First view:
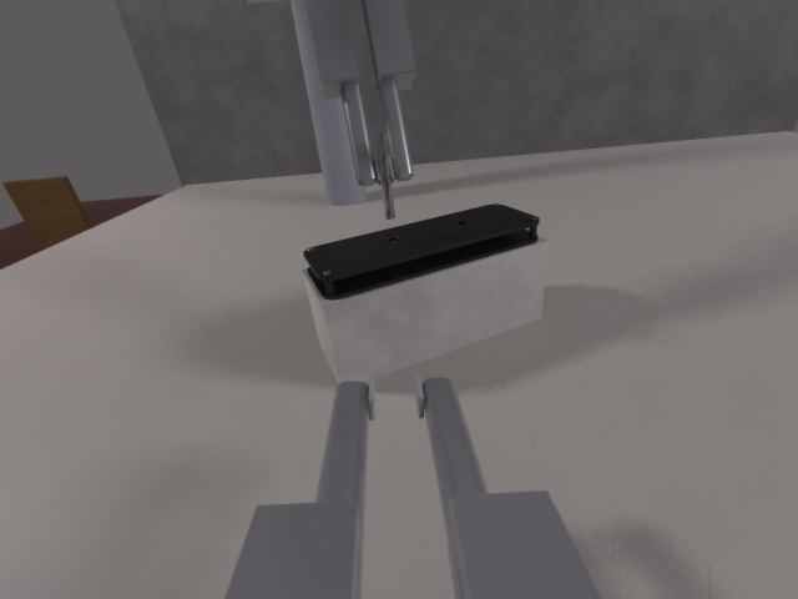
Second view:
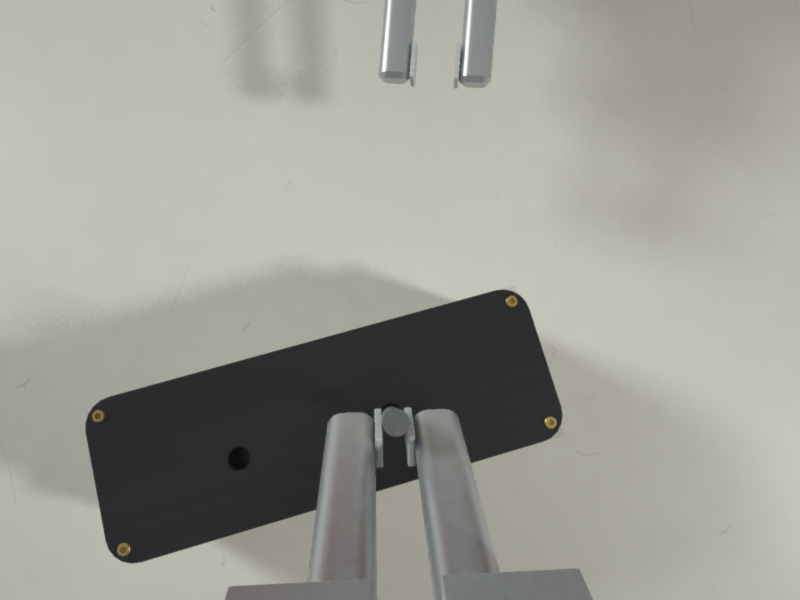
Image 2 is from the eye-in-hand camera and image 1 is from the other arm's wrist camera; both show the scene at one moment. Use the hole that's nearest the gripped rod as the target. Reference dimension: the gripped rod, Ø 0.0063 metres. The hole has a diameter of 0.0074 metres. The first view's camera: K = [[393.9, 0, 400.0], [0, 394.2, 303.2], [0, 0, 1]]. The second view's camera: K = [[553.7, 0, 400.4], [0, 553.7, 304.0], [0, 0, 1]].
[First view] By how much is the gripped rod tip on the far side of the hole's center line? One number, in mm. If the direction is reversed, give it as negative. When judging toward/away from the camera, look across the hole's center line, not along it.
0.3
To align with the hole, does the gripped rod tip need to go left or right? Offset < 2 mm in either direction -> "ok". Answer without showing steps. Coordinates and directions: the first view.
ok
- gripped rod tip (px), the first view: (390, 217)
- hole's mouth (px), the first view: (392, 239)
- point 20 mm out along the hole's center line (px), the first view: (389, 210)
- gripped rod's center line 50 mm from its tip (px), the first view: (380, 134)
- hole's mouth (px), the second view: (390, 414)
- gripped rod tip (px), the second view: (391, 416)
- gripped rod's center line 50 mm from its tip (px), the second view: (395, 422)
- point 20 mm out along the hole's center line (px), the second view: (391, 416)
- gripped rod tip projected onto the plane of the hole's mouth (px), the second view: (390, 415)
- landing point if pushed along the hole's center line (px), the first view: (392, 239)
